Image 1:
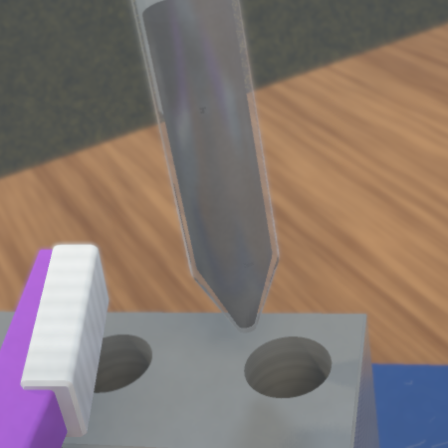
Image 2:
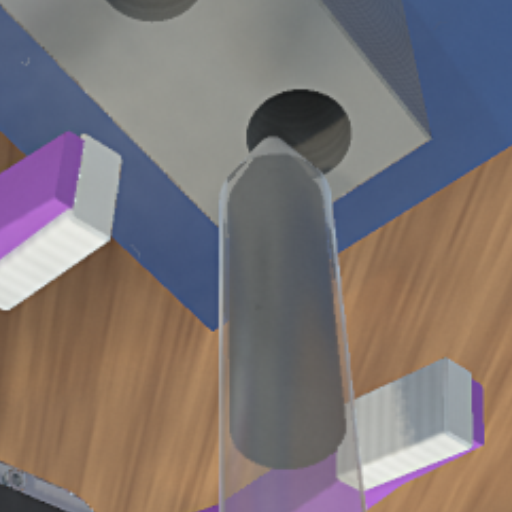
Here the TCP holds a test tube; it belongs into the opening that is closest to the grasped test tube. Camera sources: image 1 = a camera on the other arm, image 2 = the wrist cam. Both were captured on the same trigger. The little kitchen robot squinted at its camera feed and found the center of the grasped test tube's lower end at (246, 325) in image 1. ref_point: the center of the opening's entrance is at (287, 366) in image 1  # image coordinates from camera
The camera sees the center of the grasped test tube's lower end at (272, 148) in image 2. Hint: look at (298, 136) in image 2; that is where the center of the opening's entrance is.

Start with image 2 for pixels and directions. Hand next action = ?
Move the test tube 3.9 mm right and 4.4 mm away from the camera. Then push it straight in.

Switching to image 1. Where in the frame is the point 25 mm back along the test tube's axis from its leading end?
(223, 200)

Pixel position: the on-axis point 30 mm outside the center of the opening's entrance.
(265, 222)

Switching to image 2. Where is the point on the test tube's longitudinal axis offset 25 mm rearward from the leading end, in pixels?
(278, 255)

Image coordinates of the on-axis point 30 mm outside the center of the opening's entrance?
(308, 259)

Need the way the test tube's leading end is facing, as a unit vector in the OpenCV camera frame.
[0.00, -0.68, 0.73]

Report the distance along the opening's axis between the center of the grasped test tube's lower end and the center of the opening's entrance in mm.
9.6 mm

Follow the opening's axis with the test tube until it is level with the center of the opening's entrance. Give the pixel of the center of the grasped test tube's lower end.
(270, 112)

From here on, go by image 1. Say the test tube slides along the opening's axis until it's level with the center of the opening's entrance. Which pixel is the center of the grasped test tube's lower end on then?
(254, 368)

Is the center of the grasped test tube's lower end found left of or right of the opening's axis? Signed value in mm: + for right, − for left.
-5.8

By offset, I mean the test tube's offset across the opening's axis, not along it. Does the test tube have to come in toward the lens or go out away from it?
in

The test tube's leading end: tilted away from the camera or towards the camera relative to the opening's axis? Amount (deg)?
0°

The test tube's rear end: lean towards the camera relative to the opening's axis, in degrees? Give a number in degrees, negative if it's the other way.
0
